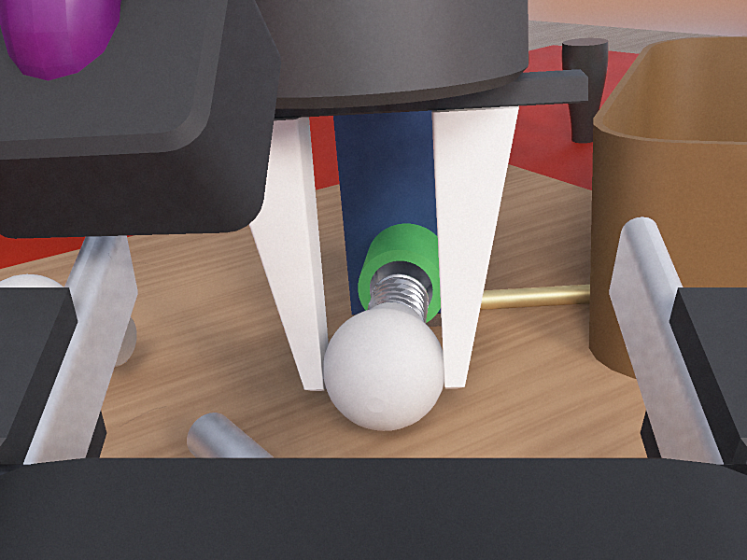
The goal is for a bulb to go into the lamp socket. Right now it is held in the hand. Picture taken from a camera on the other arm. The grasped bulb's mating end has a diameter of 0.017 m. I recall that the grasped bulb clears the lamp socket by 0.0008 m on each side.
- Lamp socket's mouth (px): [401, 290]
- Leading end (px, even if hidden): [400, 298]
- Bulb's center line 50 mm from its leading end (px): [376, 400]
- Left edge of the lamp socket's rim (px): [370, 283]
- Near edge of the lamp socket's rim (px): [407, 261]
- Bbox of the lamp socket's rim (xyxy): [369, 260, 432, 318]
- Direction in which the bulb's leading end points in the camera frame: [0.14, -0.48, 0.87]
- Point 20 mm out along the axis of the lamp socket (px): [394, 320]
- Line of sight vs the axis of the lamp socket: 25°
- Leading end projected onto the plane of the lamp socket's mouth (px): [401, 295]
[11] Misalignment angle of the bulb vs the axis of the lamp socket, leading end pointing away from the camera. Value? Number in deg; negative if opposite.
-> -5
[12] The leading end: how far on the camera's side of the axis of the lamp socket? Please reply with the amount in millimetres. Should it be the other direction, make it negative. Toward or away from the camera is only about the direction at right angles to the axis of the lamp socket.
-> -1.7
